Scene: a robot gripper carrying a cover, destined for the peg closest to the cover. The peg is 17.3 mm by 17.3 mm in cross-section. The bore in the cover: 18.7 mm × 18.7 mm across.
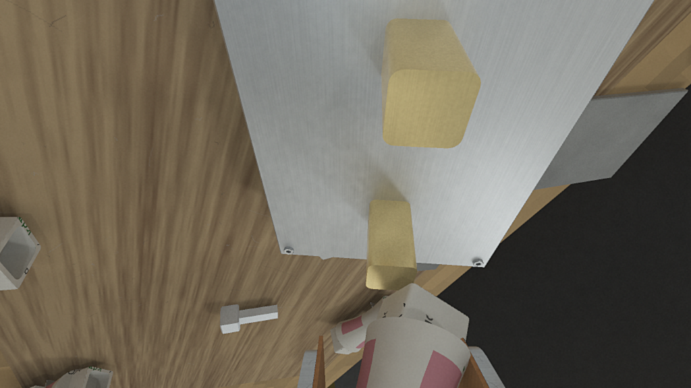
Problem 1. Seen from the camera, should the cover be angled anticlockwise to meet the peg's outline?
Yes

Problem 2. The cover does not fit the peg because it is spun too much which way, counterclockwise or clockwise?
clockwise

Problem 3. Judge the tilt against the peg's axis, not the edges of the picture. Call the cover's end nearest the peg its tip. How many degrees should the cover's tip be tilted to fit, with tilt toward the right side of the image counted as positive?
-20°

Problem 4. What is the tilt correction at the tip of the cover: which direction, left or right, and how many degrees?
Left, 20°

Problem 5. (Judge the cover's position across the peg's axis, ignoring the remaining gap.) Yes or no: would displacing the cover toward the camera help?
Yes

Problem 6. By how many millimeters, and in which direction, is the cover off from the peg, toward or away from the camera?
11 mm away from the camera

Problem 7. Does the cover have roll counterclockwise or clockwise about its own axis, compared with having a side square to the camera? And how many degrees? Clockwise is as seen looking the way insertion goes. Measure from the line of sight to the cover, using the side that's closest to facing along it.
26° clockwise

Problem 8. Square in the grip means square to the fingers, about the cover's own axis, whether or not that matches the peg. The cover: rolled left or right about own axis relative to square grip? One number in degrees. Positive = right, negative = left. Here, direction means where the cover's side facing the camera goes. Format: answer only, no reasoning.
24

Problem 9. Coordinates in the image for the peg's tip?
(390,278)

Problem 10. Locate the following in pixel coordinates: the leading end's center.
(423,308)

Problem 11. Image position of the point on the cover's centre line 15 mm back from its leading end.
(412,348)

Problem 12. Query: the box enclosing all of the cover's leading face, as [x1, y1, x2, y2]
[382, 281, 471, 330]

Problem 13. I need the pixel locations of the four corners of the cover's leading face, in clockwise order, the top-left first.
(382,299), (412,281), (471,318), (432,330)

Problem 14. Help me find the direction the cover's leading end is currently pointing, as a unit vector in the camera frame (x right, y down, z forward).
[0.41, -0.66, 0.64]

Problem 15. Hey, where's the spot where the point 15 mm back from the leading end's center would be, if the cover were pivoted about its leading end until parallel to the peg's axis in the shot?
(428,352)

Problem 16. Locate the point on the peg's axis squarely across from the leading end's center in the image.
(391,294)

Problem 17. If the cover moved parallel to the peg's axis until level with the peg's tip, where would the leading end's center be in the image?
(421,292)
